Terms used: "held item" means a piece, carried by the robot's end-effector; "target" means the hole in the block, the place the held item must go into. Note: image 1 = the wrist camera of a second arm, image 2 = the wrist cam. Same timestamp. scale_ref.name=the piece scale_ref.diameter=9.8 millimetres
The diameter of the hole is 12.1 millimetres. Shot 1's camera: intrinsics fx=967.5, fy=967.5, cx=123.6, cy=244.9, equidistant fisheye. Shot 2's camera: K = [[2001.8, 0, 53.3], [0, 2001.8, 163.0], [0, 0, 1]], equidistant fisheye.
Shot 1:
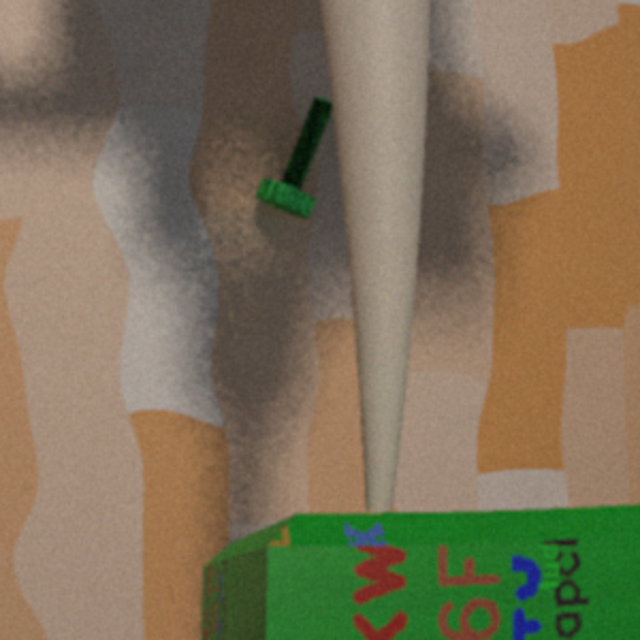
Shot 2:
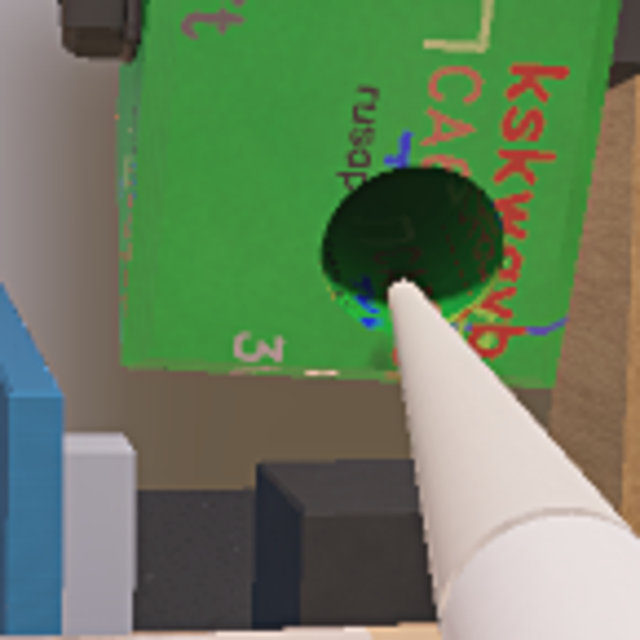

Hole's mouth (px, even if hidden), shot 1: (377, 537)
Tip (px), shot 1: (378, 510)
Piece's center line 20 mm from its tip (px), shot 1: (382, 245)
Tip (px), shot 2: (403, 295)
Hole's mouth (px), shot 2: (413, 251)
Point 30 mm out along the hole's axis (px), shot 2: (493, 504)
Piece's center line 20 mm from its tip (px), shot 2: (456, 408)
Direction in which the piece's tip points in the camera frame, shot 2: [0.02, -0.24, 0.97]
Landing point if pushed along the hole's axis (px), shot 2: (398, 281)
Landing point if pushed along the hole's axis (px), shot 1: (379, 538)
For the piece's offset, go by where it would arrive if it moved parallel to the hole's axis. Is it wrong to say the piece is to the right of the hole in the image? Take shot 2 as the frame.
Yes
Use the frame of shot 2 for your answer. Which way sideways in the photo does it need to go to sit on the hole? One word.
right
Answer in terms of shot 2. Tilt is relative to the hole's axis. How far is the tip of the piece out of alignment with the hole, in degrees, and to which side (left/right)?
3.2 degrees, left
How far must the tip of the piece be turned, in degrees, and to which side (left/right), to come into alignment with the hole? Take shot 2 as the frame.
3.2 degrees, right
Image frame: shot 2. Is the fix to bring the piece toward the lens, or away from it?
Toward the lens, 1.7 mm.
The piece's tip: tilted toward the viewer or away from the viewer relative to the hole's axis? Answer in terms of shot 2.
Away
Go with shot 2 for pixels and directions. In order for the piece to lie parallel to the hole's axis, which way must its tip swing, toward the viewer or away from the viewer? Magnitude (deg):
8.4° toward
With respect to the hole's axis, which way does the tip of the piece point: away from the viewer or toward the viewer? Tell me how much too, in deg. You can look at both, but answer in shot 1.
8.5° away
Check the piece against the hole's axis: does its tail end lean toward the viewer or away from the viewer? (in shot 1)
Toward
